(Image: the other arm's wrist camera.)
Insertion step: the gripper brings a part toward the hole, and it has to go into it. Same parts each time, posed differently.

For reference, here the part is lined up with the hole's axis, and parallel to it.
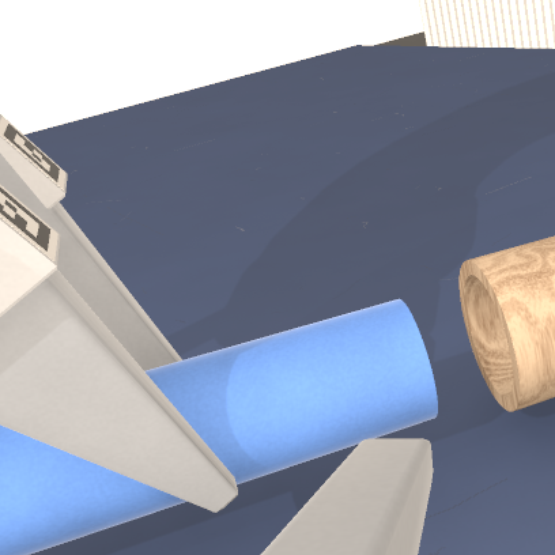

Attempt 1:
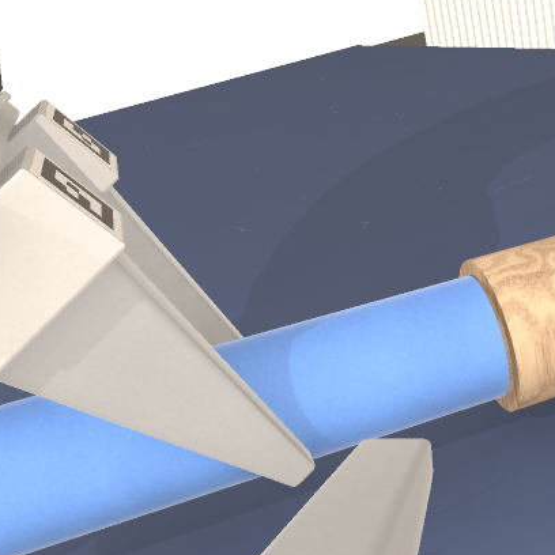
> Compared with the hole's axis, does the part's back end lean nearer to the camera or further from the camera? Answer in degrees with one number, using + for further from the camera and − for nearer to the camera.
0.6

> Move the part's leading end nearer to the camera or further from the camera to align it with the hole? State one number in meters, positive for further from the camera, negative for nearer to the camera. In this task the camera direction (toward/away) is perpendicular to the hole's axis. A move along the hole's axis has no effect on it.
0.0077

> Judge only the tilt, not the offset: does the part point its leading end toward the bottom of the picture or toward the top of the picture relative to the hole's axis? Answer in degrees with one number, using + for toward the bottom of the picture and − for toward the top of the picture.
0.3
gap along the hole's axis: 0.0026 m

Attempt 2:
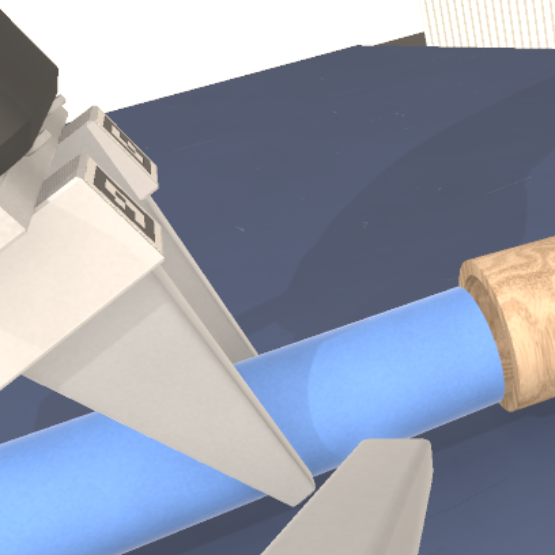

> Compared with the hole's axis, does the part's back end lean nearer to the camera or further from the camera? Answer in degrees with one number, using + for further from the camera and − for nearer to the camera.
-1.3

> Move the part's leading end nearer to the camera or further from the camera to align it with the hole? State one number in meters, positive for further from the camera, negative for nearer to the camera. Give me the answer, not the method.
0.0020

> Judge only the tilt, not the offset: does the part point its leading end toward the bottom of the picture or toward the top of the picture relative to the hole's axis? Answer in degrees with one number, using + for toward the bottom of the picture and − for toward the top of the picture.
-3.1
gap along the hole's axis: 0.0034 m

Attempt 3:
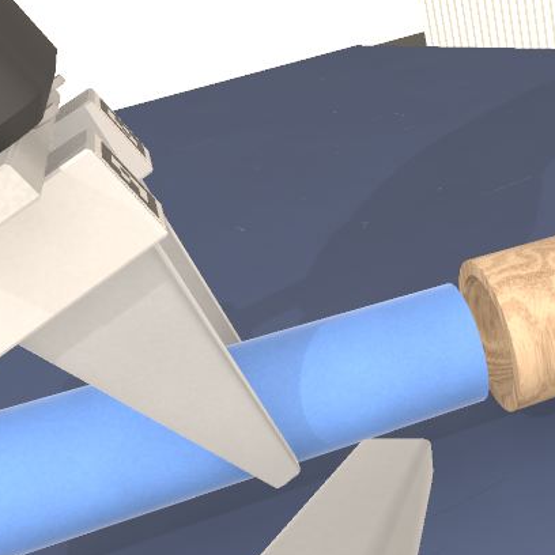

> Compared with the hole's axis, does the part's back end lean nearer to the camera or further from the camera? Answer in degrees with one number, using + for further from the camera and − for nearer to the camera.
-0.1

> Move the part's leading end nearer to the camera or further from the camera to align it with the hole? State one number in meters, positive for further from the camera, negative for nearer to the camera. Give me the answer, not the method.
0.0002

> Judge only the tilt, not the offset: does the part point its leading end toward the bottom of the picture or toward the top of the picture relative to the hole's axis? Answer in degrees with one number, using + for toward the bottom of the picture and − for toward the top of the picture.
0.0
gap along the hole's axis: 0.0054 m

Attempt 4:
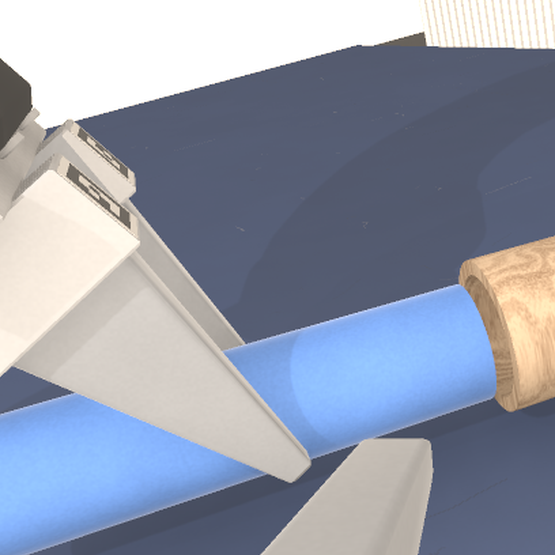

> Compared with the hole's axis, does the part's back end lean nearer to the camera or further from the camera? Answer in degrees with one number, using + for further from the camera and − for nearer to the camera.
0.0

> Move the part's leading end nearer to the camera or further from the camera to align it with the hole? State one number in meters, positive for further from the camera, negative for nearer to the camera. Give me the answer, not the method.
-0.0038

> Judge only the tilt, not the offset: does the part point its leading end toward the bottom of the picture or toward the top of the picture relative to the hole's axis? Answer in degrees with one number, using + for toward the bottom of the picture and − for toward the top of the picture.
0.0
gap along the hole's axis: 0.0026 m

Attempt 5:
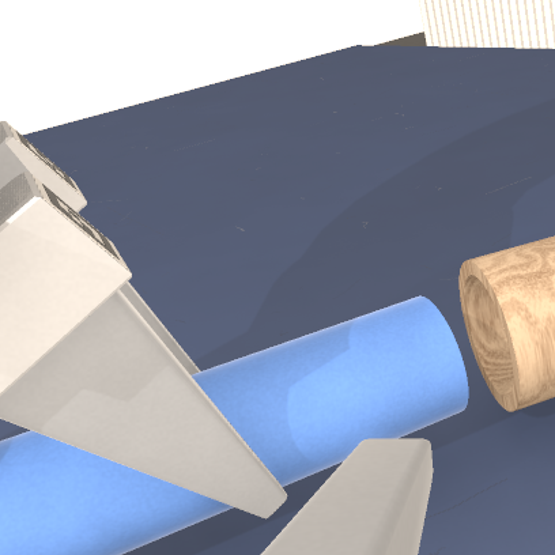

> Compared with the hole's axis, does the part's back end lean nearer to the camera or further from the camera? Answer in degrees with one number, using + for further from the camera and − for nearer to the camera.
-6.8

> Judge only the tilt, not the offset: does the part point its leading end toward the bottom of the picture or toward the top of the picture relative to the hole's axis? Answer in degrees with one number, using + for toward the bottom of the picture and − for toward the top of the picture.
-3.5
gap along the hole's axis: 0.0119 m
